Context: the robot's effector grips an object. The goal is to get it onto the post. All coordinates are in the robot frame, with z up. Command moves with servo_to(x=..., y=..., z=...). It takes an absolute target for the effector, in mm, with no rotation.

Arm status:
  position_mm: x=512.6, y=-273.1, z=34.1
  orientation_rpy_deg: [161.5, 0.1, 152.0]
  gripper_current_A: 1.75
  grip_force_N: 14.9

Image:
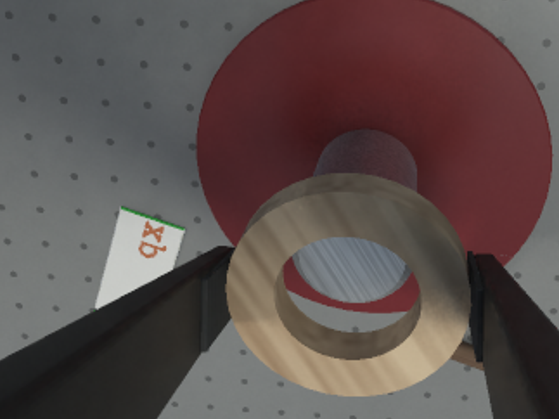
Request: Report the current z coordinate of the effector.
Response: 34.1 mm

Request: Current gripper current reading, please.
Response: 1.75 A
